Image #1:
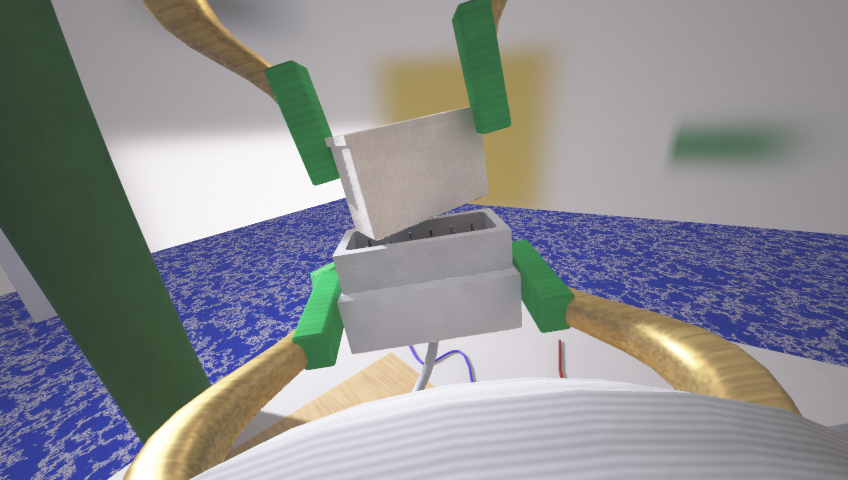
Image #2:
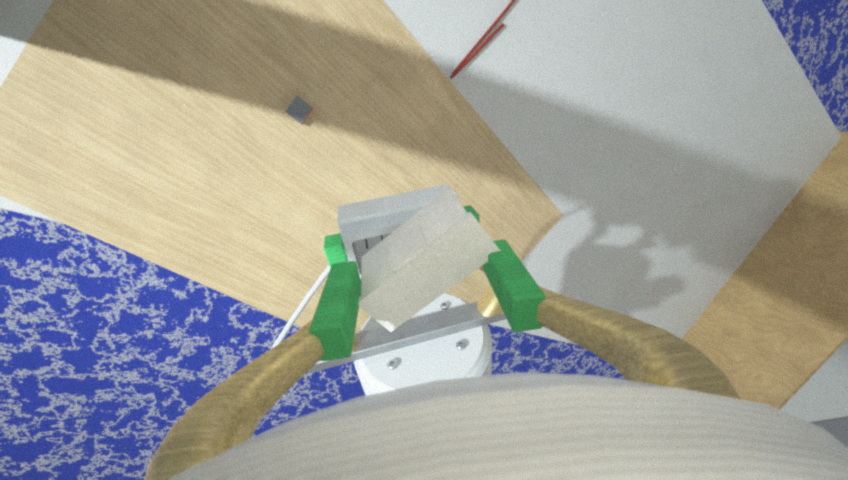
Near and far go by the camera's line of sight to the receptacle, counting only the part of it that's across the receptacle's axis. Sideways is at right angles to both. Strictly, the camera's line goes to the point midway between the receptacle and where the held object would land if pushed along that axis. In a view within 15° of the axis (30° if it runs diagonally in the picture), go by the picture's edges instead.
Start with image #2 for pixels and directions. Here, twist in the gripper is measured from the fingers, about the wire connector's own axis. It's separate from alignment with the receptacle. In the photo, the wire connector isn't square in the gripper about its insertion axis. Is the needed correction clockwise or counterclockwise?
Clockwise
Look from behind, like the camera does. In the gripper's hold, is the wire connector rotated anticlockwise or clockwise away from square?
It's rotated anticlockwise by 31 degrees.
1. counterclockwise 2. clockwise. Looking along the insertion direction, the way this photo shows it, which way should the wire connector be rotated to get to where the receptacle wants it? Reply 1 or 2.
2
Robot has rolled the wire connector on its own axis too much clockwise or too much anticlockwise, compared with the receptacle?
anticlockwise
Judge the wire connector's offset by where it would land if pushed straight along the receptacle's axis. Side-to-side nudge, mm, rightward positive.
-3.4 mm
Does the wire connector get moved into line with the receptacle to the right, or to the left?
left
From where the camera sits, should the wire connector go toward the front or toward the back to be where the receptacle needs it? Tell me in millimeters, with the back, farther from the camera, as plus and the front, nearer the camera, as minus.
+4.7 mm
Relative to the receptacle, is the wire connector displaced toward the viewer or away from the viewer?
Toward the viewer
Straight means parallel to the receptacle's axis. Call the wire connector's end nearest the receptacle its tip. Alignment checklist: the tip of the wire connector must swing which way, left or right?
left
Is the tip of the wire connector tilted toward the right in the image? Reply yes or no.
yes
